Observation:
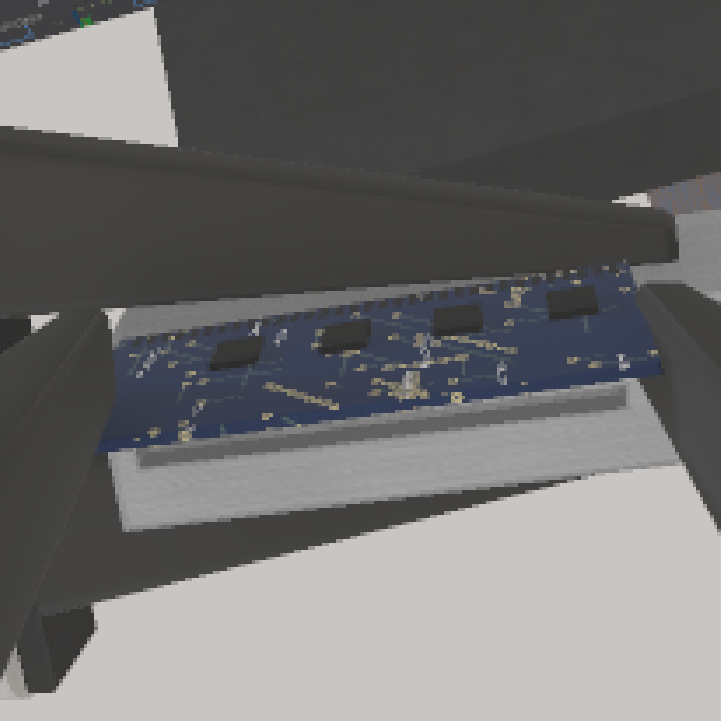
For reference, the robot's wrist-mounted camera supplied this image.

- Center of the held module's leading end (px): (368, 306)
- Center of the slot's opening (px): (379, 428)
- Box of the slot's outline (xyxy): [134, 386, 628, 469]
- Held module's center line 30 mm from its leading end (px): (349, 396)
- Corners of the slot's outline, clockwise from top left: (134, 448), (626, 386), (628, 408), (139, 469)
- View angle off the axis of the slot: 22 degrees
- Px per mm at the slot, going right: 7.0
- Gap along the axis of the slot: 6.8 mm
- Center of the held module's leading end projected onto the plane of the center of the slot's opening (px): (367, 291)
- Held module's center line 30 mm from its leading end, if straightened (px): (370, 385)
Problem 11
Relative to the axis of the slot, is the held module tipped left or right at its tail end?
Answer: Left
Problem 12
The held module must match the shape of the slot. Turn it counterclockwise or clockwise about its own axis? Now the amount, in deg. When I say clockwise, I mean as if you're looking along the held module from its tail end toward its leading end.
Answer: Clockwise, 3 degrees
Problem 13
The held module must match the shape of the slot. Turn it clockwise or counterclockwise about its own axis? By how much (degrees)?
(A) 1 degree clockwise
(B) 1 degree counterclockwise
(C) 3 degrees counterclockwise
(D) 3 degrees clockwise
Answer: D
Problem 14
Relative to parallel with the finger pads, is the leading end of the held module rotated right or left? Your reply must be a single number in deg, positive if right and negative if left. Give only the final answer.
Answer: 5
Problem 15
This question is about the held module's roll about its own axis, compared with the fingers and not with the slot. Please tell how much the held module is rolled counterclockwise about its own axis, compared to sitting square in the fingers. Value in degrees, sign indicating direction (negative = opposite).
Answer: 8
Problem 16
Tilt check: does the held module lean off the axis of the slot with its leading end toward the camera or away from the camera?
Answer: Toward
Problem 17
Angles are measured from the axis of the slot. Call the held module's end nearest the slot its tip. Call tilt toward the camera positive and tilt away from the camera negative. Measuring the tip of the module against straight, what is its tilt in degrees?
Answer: +3°
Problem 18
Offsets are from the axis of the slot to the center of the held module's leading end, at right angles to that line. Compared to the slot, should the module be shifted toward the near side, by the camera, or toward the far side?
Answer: Toward the far side, 20.5 mm.
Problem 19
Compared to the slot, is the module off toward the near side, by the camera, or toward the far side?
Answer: Toward the near side, 20.5 mm.
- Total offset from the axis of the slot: 20.5 mm
